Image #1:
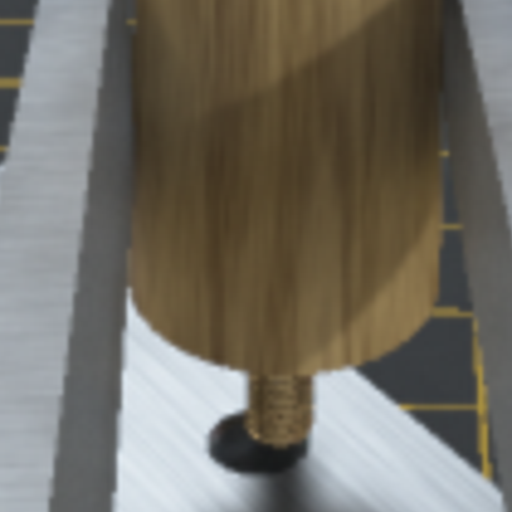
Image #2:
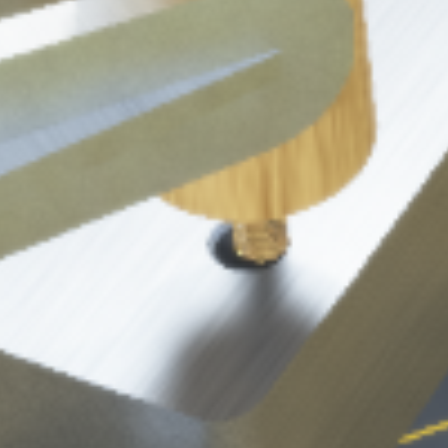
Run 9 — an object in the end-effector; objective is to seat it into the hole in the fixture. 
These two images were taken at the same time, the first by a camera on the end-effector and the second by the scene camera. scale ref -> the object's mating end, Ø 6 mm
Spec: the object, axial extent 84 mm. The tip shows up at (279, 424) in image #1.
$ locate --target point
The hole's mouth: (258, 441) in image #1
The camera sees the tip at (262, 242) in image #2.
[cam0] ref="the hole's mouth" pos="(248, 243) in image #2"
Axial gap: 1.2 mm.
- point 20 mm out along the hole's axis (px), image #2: (237, 98)
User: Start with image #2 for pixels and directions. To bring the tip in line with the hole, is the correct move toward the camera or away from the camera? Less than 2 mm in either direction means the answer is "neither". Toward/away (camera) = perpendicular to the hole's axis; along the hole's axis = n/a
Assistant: neither
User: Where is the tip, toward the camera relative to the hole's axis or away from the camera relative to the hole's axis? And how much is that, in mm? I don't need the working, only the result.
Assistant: toward, 1.4 mm
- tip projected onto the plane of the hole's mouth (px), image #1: (280, 435)
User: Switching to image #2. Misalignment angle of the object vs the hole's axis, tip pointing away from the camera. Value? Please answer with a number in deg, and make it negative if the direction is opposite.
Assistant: +3
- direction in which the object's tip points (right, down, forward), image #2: [0.06, 0.70, 0.71]
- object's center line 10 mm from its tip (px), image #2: (255, 174)
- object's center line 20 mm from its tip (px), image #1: (283, 234)
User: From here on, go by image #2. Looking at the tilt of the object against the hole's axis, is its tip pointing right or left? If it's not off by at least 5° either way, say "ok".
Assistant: ok
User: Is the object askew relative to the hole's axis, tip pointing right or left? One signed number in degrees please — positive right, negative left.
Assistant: +1
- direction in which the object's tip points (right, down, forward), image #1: [-0.01, 0.88, 0.47]
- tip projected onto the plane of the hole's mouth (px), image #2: (263, 251)
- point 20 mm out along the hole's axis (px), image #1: (251, 247)
